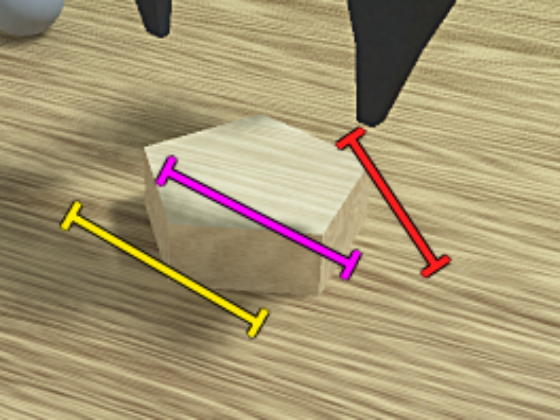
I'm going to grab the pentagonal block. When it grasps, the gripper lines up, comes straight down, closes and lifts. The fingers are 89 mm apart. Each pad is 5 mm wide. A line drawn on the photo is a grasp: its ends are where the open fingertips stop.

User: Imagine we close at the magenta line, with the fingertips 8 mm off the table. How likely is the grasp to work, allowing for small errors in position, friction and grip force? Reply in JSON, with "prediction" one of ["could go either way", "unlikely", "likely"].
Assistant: {"prediction": "likely"}
